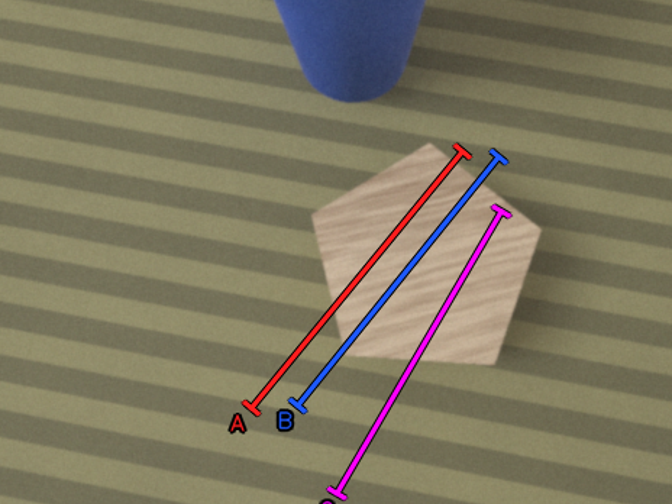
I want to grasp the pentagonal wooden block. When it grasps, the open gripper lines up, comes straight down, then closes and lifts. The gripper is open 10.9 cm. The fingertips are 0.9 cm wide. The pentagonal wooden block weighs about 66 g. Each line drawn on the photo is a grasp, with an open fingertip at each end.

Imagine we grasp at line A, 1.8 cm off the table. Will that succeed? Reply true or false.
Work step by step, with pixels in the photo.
Open fingertips: [251, 408] and [462, 151]
Way in: clear.
The fingers overlap it by 1.8 cm from their tips.
Width at the pads: 5.7 cm
Once gripped, the pads press on it about 20° from head-on.
Weight: about 66 g
Center of mass: [418, 267], 1.3 cm horizontally from the middle of where it's gripped
The pads can hold that.
Answer: true
